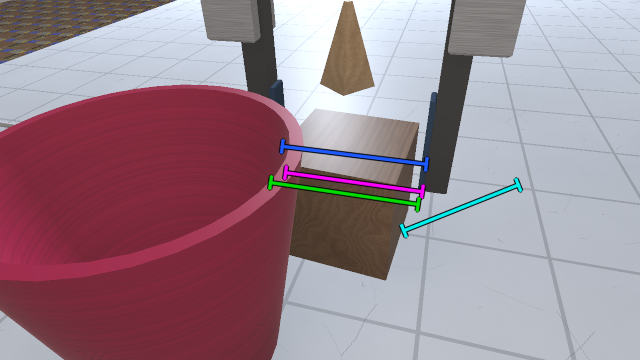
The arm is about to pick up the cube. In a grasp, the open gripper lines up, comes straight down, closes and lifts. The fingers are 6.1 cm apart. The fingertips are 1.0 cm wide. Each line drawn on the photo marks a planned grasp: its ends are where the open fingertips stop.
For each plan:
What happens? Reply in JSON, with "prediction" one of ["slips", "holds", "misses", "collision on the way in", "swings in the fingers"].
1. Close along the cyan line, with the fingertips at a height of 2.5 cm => {"prediction": "collision on the way in"}
